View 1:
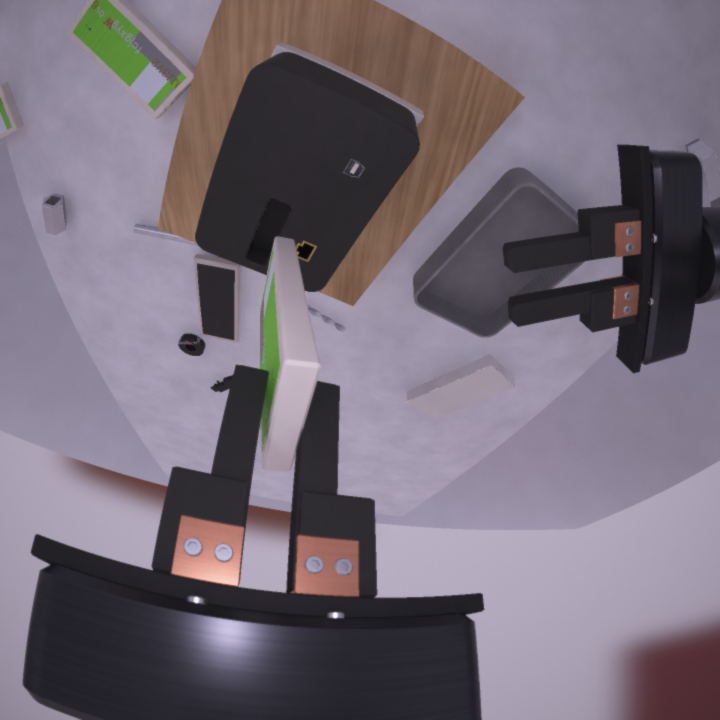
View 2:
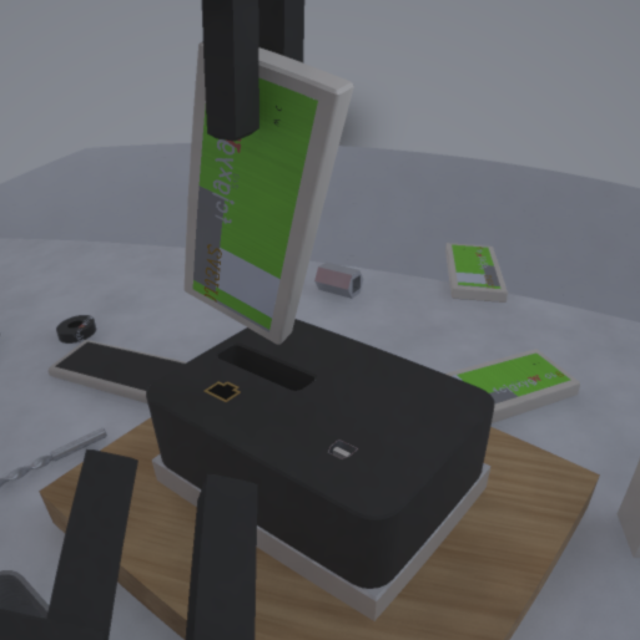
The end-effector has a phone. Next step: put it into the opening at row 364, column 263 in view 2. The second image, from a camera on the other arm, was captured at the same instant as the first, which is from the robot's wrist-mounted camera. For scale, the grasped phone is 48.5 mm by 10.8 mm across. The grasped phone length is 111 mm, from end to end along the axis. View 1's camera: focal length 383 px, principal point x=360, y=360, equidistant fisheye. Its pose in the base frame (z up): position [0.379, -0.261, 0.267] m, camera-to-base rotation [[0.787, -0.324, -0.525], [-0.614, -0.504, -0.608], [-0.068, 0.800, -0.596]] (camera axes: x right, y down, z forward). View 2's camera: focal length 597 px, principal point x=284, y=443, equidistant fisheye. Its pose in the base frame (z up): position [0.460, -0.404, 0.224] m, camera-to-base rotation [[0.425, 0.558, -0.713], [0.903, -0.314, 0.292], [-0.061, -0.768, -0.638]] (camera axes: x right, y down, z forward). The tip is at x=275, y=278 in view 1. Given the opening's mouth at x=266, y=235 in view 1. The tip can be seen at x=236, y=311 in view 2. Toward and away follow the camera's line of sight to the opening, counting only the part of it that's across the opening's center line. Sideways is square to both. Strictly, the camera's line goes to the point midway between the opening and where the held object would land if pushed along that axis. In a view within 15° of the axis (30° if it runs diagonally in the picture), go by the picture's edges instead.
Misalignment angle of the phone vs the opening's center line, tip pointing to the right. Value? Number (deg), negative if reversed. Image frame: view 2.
-10
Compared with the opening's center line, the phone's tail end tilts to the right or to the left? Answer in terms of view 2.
Right
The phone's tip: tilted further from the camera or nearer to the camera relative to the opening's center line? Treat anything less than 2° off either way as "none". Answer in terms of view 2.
Further
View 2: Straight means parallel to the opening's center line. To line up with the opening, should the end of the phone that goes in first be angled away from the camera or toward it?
toward
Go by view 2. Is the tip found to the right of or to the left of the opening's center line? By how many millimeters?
Left, 9 mm
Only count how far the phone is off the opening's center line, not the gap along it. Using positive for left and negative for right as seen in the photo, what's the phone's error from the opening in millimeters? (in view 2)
+9 mm
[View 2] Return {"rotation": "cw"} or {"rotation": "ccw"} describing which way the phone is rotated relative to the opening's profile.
{"rotation": "ccw"}
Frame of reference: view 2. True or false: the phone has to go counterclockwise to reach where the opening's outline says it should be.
False.
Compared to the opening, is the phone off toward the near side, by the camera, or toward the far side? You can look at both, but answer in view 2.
Toward the near side, 11 mm.
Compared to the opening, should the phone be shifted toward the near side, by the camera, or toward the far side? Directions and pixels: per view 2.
Toward the far side, 11 mm.
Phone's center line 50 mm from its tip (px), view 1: x=278, y=324
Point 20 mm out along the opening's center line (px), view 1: x=258, y=255
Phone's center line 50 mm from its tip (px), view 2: x=249, y=215
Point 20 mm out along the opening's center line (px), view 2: x=260, y=326
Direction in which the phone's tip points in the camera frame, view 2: [-0.15, 0.51, 0.85]
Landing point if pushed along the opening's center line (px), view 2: x=244, y=379
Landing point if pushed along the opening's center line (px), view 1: x=288, y=241
